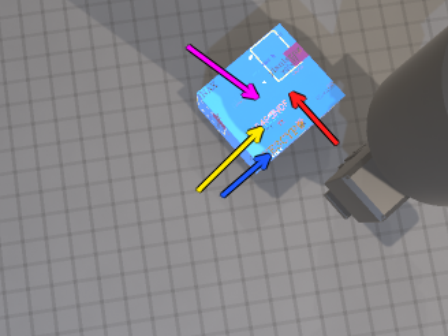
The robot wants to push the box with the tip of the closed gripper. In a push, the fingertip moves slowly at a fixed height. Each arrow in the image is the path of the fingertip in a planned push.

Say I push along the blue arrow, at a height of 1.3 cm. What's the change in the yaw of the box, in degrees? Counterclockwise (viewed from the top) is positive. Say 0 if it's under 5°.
23
